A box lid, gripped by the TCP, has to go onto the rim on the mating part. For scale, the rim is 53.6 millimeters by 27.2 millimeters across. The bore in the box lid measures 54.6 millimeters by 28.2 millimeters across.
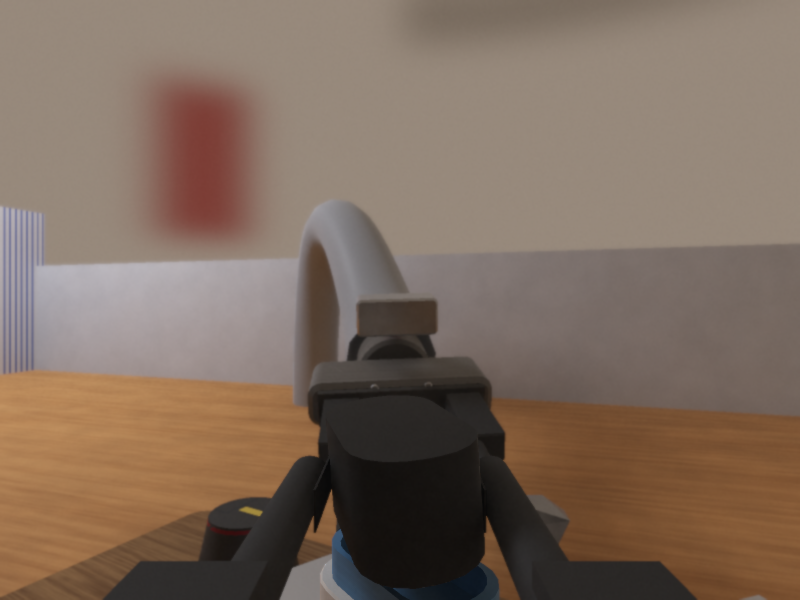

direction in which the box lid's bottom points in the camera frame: [0.08, 1.00, 0.05]
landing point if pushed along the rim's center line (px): (401, 553)
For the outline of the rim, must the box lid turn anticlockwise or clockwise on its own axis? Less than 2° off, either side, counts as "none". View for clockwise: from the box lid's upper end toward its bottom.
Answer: anticlockwise
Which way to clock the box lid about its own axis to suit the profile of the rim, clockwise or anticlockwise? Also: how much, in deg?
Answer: 20.5° anticlockwise
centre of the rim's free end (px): (408, 557)
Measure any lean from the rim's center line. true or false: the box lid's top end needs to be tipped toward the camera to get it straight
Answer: false
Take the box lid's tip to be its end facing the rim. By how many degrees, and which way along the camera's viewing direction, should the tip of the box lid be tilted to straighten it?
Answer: 3.1° toward the camera
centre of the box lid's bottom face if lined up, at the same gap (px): (408, 526)
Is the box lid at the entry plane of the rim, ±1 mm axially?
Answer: no
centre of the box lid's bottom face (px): (401, 522)
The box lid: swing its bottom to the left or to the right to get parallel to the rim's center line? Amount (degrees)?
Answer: 4.4° left
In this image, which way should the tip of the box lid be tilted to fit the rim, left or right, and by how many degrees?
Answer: Left, 4.4 degrees
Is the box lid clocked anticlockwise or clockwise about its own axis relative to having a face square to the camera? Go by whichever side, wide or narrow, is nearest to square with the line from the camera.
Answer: anticlockwise
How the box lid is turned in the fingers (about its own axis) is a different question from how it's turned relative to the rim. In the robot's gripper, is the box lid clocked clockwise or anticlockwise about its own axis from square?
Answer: anticlockwise
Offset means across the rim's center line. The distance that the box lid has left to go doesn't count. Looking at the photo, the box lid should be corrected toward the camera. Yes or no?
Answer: Yes
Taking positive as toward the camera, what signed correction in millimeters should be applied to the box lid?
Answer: +2 mm
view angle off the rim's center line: 62.6°
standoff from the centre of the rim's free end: 0.008 m
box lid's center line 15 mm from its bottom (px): (397, 469)
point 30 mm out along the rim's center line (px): (408, 446)
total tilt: 5.4°
